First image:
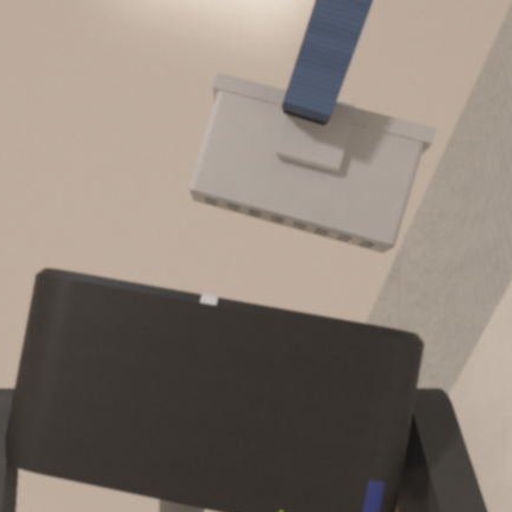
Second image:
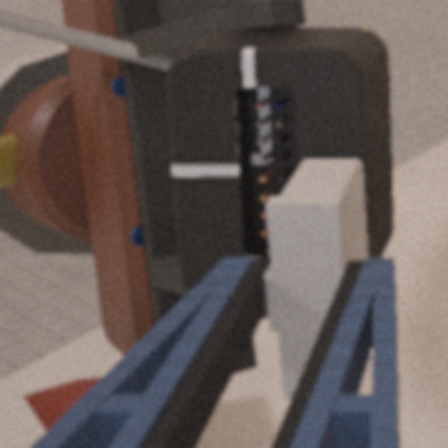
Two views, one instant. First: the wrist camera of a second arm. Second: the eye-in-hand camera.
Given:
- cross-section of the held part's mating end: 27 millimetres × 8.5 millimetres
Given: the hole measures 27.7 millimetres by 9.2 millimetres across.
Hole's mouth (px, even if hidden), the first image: (218, 302)
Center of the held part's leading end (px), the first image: (288, 222)
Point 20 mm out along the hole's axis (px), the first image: (247, 136)
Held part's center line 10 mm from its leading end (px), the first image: (309, 150)
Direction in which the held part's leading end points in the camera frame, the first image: [-0.29, 0.96, -0.02]
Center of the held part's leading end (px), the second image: (338, 245)
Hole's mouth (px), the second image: (268, 173)
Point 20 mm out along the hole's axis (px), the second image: (222, 219)
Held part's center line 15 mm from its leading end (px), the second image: (311, 301)
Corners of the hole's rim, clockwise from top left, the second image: (234, 87), (293, 87), (301, 257), (243, 257)
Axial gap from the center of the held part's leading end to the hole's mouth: 12.3 mm
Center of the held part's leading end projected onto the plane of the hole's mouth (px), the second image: (357, 215)
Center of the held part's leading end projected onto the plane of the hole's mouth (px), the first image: (271, 315)

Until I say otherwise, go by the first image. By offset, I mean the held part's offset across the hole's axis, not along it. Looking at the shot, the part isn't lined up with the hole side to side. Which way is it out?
Right

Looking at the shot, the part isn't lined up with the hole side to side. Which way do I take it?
Left

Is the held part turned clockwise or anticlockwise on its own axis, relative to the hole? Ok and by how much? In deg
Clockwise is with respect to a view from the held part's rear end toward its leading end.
0.0 deg

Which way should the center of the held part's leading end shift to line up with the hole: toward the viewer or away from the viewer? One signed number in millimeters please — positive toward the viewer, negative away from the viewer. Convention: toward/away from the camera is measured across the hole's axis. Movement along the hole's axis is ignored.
13.6

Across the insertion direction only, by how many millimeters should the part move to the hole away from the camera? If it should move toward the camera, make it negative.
-13.6 mm

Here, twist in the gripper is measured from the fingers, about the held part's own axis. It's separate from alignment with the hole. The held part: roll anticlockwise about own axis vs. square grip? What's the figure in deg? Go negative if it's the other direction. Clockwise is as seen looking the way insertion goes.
0.0

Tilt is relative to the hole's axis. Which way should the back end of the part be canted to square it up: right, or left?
It should be canted left.

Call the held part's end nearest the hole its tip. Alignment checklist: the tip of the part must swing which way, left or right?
right
